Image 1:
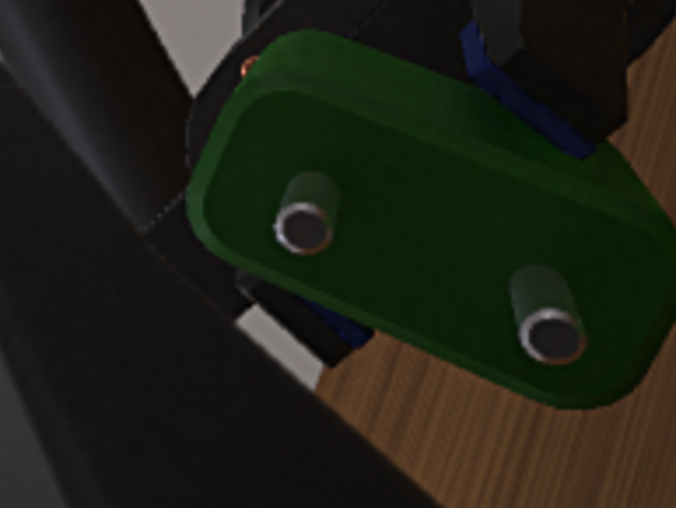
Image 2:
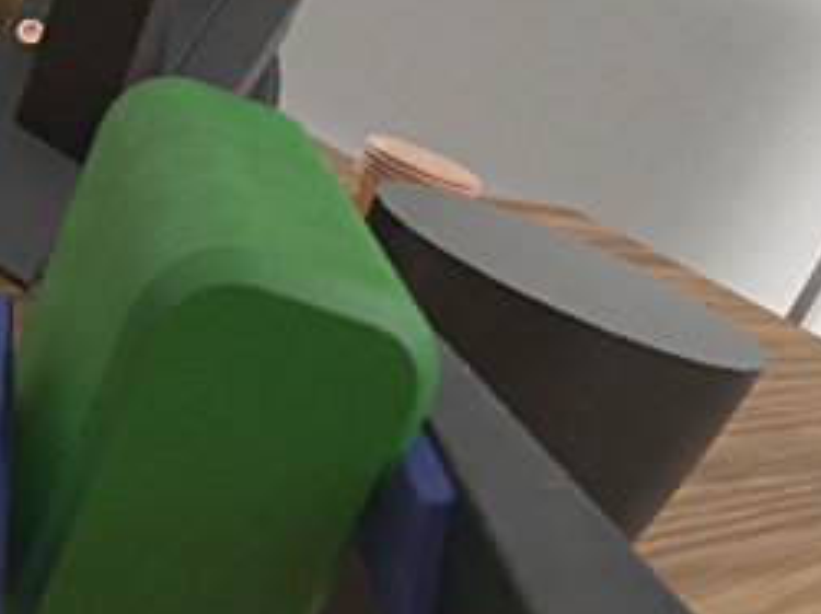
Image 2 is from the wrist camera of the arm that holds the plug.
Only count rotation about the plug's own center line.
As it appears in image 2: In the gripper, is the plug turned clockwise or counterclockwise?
clockwise
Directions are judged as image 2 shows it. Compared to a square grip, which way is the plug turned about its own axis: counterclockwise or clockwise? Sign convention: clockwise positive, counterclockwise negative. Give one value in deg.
20
